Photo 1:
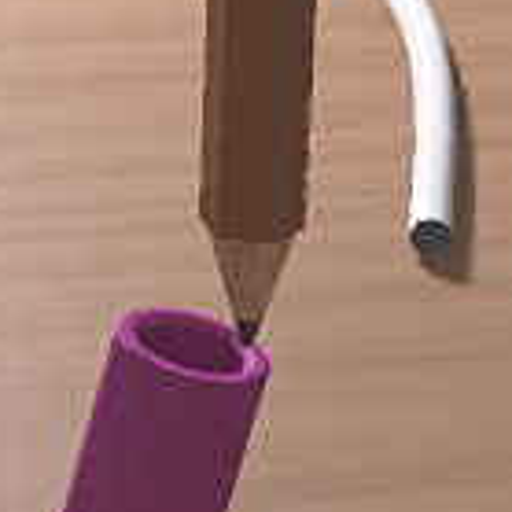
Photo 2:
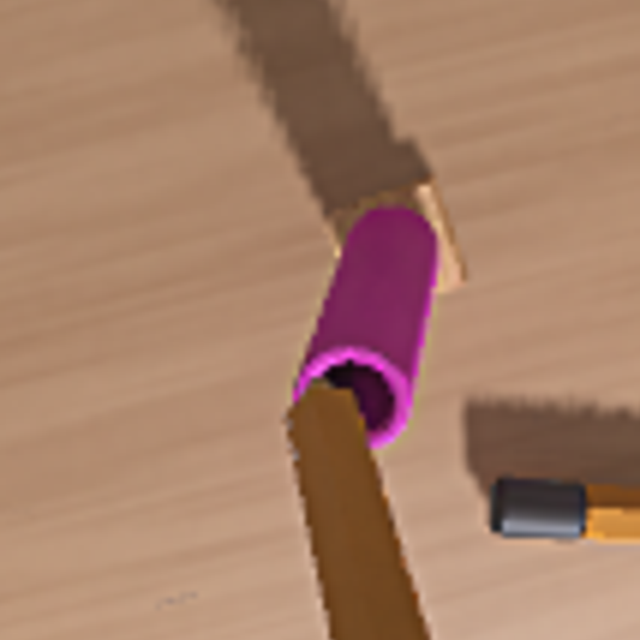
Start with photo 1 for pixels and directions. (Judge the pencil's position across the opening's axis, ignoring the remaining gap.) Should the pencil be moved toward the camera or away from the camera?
away from the camera

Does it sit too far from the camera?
No.

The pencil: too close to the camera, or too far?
Too close

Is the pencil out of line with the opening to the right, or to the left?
right

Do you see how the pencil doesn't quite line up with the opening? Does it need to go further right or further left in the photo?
It needs to go further left.

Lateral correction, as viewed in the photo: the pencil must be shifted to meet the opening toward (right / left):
Left

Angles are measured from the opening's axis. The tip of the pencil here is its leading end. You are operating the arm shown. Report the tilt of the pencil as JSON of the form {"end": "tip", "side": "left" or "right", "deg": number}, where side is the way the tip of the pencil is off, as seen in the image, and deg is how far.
{"end": "tip", "side": "right", "deg": 13}

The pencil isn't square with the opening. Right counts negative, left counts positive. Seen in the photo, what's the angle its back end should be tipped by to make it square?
-13°

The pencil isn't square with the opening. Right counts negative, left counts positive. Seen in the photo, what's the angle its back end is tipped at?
13°
